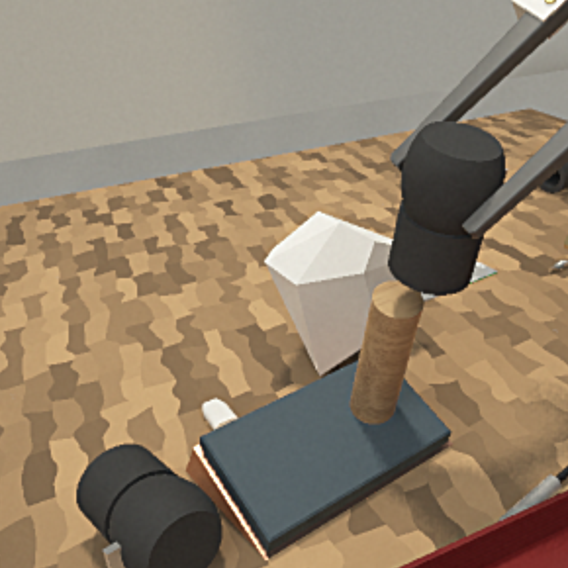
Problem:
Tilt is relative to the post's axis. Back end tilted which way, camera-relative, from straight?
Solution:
Away from the camera.
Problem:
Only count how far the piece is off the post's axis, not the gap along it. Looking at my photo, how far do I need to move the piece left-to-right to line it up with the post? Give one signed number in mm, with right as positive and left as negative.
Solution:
-8.7 mm
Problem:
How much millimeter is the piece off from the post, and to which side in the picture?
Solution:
8.7 mm to the right
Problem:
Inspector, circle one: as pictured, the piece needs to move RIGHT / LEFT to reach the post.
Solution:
Left
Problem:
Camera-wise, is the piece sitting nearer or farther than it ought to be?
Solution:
farther
